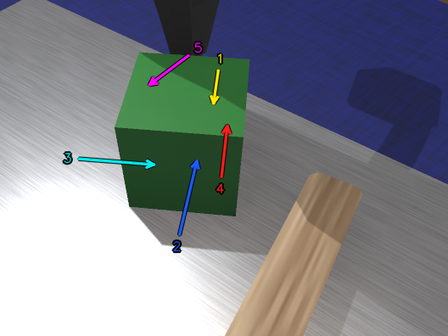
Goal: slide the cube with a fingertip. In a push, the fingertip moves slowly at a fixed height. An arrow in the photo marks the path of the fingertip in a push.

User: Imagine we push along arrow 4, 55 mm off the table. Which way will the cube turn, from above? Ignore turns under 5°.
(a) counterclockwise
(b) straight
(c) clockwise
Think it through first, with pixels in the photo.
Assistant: The push goes from (221, 176) to (227, 126).
In the photo, it goes mostly up.
The center of mass is at (187, 135). Projected to the push's height, it's at (186, 97).
The push's line passes right of the center of mass.
Pushing up, right of the center of mass, turns it counterclockwise.
Answer: a
